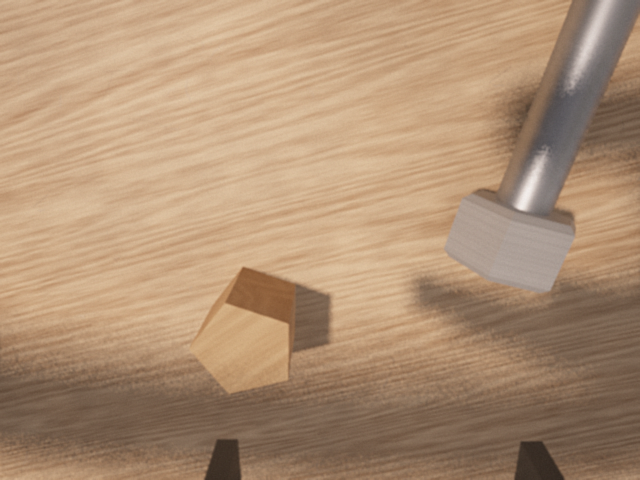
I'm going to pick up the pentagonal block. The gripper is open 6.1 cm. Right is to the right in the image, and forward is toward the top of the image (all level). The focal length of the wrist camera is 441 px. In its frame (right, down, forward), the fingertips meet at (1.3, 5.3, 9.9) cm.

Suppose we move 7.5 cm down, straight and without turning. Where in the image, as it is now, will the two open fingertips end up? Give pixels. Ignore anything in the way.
(278, 313) and (437, 313)

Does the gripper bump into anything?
No.

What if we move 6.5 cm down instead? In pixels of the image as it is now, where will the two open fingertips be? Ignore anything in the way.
(275, 326) and (443, 326)

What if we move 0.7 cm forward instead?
(239, 450) and (518, 452)
